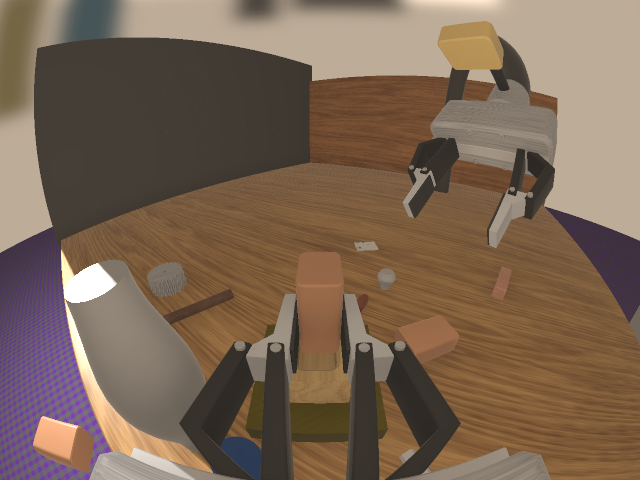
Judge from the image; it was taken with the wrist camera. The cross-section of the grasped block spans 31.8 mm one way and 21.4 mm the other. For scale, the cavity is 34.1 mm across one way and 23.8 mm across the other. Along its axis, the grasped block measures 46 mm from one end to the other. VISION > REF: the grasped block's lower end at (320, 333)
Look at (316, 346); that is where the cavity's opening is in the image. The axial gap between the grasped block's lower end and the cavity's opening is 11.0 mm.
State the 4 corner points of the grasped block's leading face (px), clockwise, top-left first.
(304, 316), (335, 316), (338, 352), (301, 352)
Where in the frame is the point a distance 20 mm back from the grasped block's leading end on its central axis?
(319, 307)
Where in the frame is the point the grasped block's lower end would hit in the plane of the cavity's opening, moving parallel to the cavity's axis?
(320, 345)
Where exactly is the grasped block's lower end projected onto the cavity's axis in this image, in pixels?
(316, 334)
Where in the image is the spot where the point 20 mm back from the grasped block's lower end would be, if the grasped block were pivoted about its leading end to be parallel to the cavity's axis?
(320, 308)
